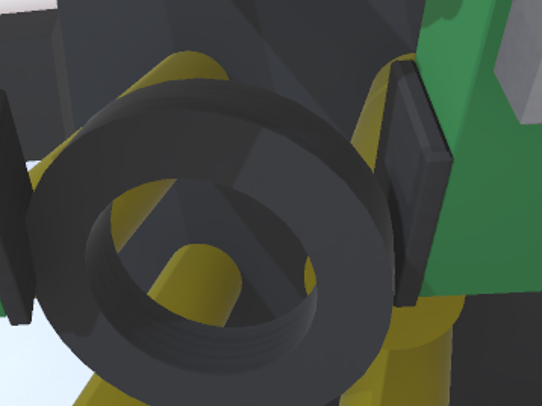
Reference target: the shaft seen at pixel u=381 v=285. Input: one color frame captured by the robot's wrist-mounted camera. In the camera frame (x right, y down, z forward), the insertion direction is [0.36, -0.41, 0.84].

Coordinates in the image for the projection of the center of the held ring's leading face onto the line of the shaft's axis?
(370, 341)

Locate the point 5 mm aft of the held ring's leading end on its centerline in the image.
(202, 268)

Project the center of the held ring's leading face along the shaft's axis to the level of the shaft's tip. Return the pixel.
(240, 194)

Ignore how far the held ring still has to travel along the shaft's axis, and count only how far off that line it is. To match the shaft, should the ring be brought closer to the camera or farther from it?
Farther

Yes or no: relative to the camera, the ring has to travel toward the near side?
No

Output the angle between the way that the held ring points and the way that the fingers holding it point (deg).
73°

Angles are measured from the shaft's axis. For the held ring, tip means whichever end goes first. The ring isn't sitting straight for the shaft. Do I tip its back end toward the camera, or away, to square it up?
Toward

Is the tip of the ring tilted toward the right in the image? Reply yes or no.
no

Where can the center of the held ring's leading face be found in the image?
(213, 239)

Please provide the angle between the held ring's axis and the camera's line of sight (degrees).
35°

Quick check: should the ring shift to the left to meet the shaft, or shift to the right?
It should shift to the right.

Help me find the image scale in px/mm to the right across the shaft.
9.9

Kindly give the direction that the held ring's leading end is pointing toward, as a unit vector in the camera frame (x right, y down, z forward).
[0.29, -0.47, 0.83]

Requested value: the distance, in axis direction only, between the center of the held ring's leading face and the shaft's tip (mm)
10.3 mm

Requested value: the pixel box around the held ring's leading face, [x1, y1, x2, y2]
[54, 78, 394, 373]
